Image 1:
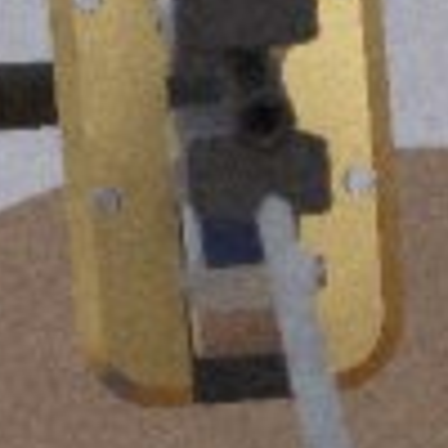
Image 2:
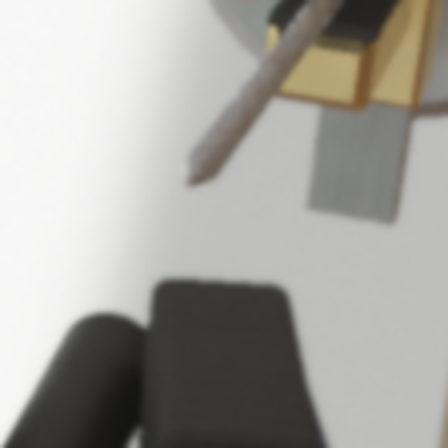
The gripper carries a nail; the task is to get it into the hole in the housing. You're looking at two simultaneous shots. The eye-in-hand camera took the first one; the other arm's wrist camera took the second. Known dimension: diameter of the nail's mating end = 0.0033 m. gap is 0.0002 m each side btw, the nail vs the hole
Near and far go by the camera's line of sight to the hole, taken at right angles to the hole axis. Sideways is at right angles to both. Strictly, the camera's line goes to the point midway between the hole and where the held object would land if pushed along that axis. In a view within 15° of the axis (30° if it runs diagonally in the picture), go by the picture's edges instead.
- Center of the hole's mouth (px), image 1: (264,123)
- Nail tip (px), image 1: (270,196)
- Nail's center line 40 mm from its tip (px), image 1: (314,387)
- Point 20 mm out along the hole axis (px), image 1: (280,171)
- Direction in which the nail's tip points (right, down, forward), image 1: [0.00, -0.47, 0.88]
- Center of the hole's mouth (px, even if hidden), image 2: (111,356)
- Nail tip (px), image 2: (187,185)
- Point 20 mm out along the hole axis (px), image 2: (166,244)
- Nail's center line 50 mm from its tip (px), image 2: (304,30)
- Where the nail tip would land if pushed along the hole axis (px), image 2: (112,334)
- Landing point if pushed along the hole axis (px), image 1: (249,123)

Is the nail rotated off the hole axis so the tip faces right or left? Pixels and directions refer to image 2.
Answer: Left

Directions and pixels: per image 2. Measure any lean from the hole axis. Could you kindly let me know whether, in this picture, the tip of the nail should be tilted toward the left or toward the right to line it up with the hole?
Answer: The tip should be tilted toward the right.

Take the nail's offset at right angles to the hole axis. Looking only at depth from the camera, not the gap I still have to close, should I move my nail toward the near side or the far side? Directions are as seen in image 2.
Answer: Toward the far side.

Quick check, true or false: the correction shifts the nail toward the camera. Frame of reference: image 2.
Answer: False
